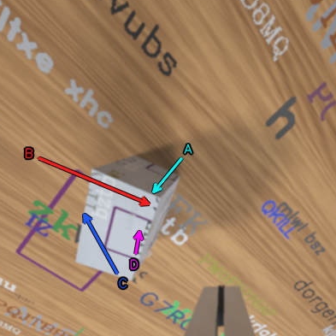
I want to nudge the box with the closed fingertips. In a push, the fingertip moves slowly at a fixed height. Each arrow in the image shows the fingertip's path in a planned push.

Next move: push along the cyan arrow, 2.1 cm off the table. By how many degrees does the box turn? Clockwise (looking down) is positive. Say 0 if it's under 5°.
0
